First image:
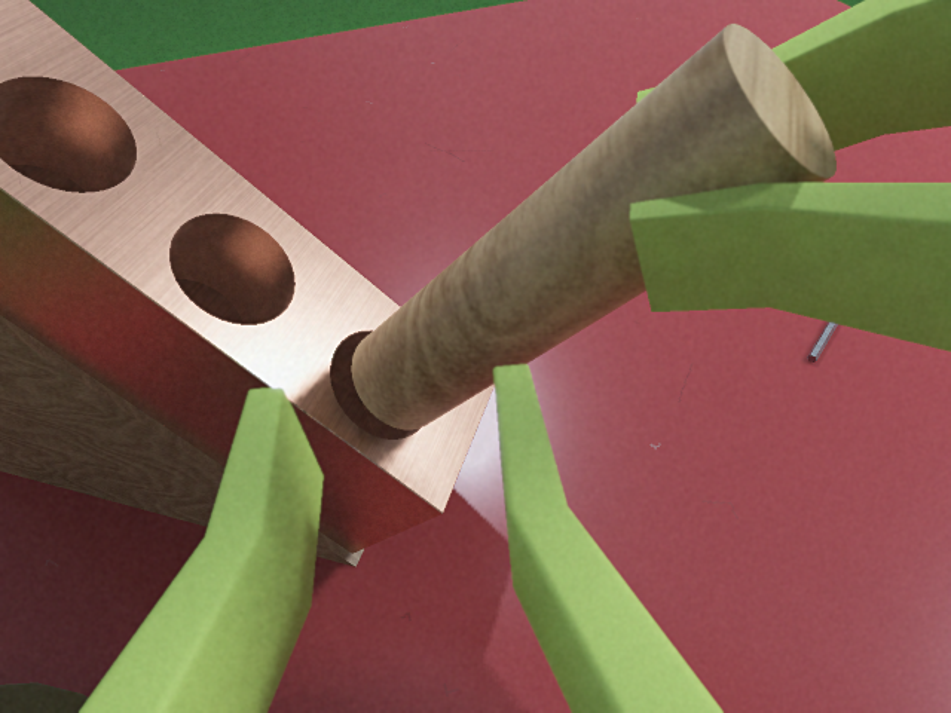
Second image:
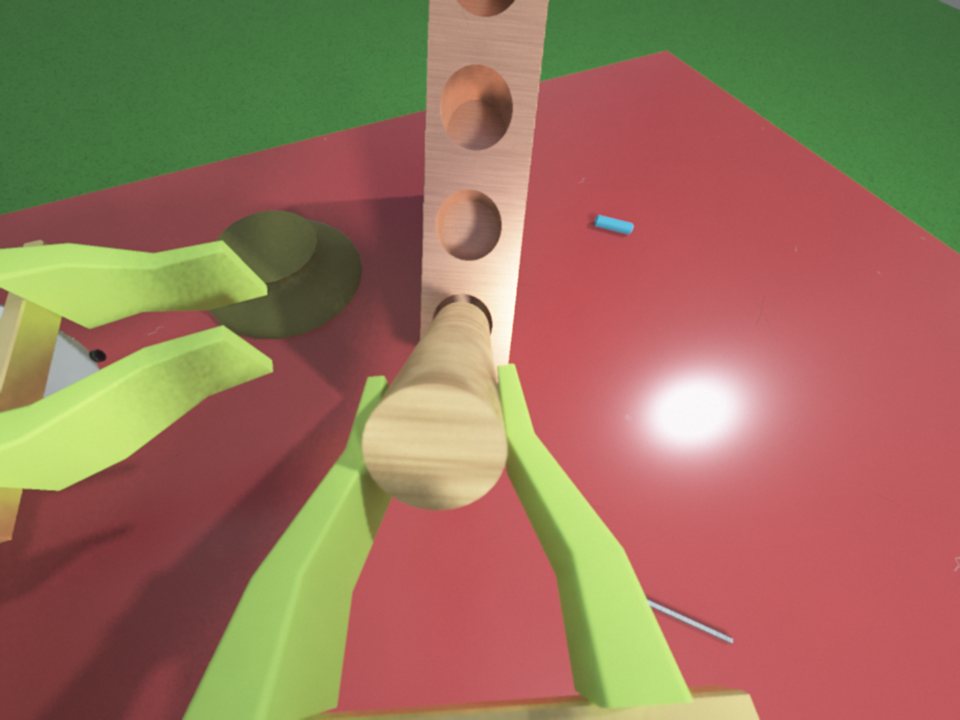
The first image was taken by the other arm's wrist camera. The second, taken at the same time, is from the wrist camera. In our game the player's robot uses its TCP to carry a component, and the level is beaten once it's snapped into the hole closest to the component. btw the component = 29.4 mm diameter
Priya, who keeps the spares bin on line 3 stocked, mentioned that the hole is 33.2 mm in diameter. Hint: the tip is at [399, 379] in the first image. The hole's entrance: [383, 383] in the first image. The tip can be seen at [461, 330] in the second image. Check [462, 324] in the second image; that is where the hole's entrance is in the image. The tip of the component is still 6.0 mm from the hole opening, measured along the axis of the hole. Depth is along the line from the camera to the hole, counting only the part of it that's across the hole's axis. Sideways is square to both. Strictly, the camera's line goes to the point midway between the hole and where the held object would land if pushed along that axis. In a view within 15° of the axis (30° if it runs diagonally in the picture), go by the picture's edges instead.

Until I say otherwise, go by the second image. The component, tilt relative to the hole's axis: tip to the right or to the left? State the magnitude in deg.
0.0 degrees
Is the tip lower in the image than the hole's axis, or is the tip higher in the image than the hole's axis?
Lower
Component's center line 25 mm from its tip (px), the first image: [452, 340]
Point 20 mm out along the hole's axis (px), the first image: [422, 354]
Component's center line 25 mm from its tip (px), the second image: [458, 341]
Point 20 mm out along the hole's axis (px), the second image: [460, 332]
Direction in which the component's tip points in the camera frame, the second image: [-0.01, -0.30, 0.95]
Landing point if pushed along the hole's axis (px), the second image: [461, 327]
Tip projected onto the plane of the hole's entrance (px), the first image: [387, 387]
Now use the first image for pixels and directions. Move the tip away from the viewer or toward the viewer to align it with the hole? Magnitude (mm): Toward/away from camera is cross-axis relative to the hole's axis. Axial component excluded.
0.3 mm toward
